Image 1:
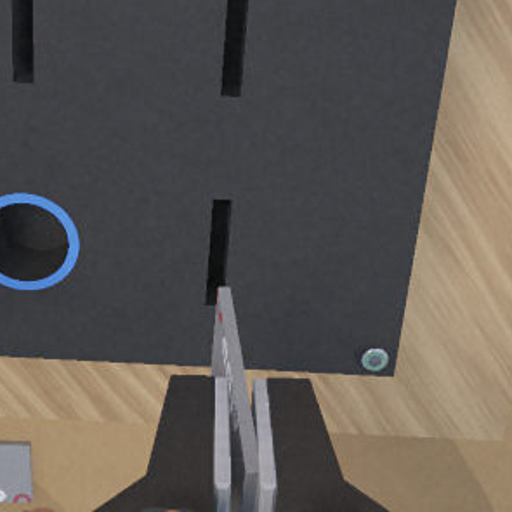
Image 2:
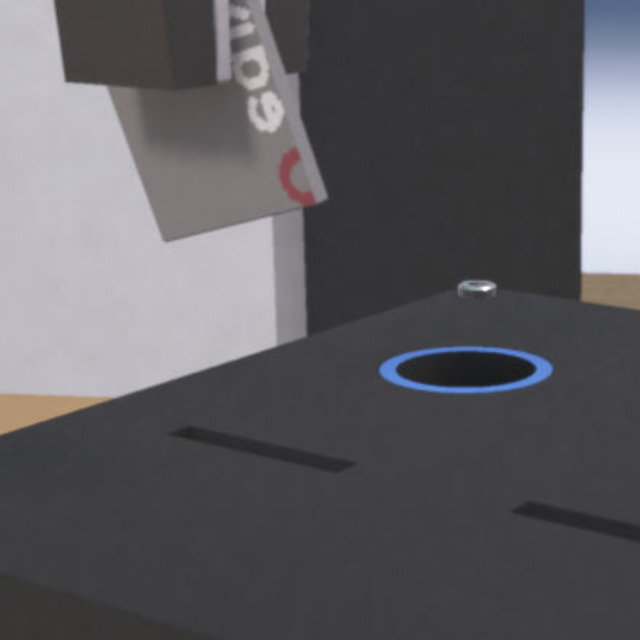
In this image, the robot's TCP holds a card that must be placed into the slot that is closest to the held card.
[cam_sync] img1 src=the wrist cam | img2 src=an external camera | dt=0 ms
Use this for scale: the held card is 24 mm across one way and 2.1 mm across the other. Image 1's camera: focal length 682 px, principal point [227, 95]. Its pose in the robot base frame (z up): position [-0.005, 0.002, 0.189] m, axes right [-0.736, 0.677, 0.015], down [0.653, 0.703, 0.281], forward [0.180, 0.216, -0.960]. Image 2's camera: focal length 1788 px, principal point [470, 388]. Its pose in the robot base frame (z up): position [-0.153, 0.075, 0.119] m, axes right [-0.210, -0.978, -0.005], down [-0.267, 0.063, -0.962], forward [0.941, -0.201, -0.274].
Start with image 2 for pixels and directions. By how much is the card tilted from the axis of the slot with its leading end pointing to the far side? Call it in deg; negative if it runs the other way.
-5
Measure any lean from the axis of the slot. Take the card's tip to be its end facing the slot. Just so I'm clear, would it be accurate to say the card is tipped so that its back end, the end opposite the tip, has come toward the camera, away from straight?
No
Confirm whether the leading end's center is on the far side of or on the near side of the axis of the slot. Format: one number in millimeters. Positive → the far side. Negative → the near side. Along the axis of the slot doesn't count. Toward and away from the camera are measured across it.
0.4
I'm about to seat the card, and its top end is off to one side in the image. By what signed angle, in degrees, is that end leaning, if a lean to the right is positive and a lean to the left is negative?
-17°
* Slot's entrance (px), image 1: [218, 254]
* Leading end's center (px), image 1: [219, 332]
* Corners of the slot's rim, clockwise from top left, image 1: [212, 198], [232, 200], [223, 306], [205, 305]
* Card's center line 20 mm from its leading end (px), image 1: [234, 437]
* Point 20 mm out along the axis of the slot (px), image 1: [218, 306]
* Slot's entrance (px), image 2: [259, 448]
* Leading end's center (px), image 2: [243, 222]
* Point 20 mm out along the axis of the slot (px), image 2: [253, 280]
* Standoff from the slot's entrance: 26.6 mm
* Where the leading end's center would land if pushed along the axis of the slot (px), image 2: [252, 447]
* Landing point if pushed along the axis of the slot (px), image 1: [219, 257]
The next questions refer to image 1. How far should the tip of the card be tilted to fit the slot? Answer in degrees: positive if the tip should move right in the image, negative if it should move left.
+7°
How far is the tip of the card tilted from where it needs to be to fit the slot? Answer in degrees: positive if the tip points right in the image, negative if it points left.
-7°
